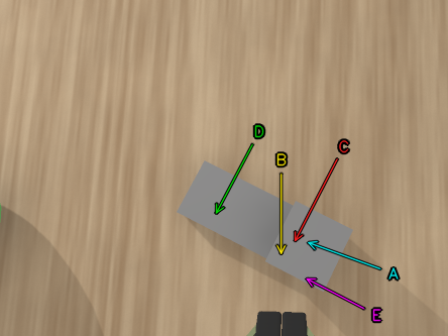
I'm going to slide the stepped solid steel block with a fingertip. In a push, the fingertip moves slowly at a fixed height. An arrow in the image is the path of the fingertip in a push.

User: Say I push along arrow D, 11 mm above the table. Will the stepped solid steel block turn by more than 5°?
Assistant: Yes.
